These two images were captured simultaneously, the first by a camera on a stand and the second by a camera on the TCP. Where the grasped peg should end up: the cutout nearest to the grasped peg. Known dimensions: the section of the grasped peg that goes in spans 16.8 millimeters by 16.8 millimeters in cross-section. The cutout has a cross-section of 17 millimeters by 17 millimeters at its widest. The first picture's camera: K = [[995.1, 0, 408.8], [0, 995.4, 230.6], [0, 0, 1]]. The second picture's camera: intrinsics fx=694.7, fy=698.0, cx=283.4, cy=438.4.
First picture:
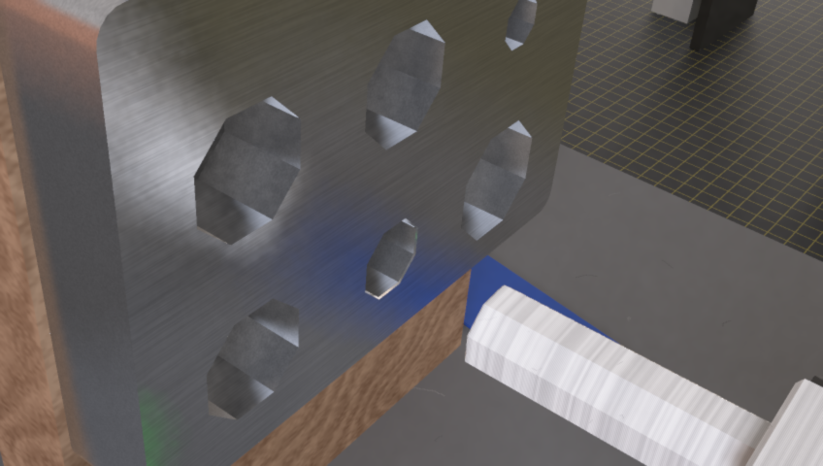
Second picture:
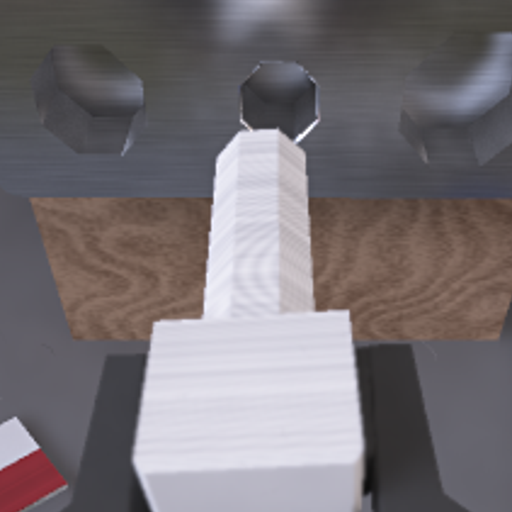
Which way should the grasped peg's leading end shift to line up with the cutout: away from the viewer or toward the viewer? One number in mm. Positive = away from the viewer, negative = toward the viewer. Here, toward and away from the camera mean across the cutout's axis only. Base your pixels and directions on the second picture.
-0.3
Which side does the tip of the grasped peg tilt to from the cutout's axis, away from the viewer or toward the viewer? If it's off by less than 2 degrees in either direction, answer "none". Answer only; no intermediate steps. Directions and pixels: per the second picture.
none
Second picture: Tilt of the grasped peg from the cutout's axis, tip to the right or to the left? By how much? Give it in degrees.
0 degrees
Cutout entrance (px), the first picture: [392, 259]
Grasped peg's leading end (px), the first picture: [488, 324]
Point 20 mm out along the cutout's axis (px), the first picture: [469, 300]
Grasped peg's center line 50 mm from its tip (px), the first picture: [725, 453]
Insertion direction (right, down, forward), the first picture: [-0.80, -0.40, 0.45]
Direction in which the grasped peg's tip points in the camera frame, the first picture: [-0.80, -0.41, 0.44]
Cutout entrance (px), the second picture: [279, 104]
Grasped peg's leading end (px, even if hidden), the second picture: [262, 170]
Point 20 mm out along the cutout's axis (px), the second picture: [279, 151]
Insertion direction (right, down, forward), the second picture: [-0.01, -0.77, 0.63]
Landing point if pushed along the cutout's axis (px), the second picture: [264, 105]
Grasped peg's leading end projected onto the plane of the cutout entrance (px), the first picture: [382, 267]
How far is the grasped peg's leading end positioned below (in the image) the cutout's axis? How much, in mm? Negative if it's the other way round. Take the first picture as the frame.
2.5
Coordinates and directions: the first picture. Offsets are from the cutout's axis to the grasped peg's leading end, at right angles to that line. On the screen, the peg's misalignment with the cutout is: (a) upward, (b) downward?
(b) downward
